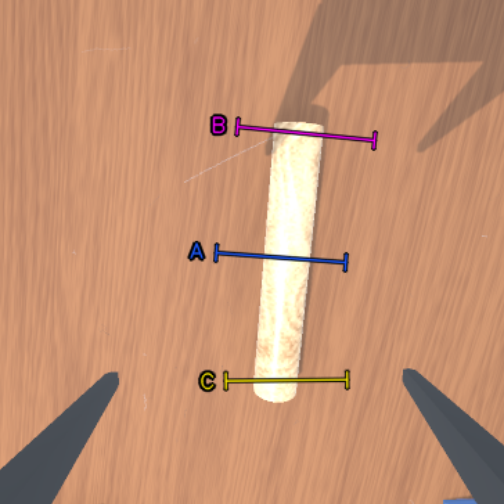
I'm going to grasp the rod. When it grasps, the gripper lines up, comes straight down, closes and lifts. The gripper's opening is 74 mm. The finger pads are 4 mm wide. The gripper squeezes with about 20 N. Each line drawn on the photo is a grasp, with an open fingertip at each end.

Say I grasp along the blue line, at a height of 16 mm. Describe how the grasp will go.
It's held firmly, and lifts cleanly.
